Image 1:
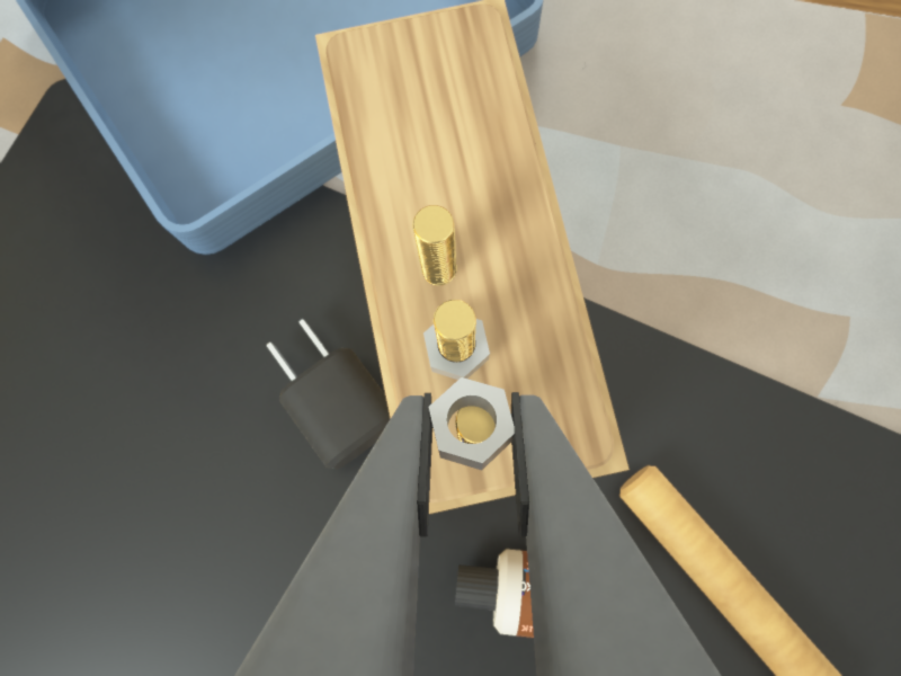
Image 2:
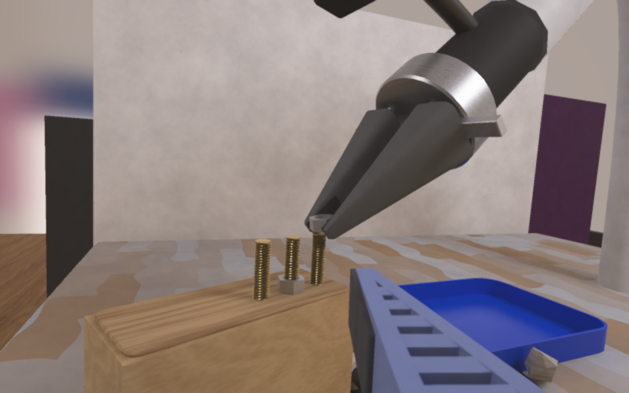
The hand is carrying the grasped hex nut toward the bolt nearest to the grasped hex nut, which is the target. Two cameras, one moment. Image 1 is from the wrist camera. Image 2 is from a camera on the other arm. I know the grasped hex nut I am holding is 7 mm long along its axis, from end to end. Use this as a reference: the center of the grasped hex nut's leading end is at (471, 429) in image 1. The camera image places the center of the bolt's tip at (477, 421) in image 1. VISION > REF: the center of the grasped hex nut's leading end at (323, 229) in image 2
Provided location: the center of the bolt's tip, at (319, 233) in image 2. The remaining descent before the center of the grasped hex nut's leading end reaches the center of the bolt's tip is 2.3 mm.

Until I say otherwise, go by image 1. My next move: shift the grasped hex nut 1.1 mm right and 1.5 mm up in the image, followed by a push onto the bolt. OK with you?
Not yet. Tilt the grasped hex nut's upper end 8.7 deg down in the image, pivoting on its bottom. Then make that move, and guide it straight on.
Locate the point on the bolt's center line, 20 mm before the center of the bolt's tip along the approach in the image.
(479, 408)
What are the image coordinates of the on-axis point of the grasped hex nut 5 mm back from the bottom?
(471, 422)
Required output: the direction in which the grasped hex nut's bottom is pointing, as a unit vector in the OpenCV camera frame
[0.02, 0.36, 0.93]
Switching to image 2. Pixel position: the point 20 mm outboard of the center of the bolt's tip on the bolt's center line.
(321, 196)
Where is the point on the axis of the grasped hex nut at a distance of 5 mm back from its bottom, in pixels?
(322, 220)
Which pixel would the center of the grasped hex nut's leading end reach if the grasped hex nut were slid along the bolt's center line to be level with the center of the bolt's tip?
(322, 233)
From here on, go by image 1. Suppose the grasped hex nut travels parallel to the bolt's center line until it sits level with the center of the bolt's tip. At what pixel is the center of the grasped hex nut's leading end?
(471, 430)
